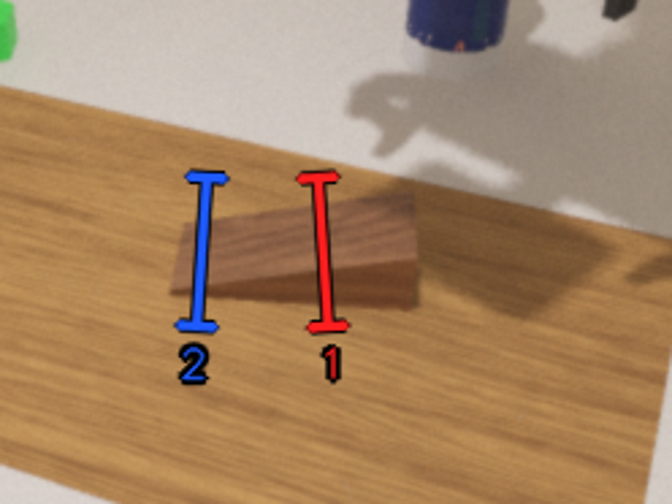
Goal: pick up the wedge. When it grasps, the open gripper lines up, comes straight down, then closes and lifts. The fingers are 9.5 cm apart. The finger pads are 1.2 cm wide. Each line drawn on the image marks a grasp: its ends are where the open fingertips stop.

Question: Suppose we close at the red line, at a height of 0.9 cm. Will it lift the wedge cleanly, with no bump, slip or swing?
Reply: Yes.
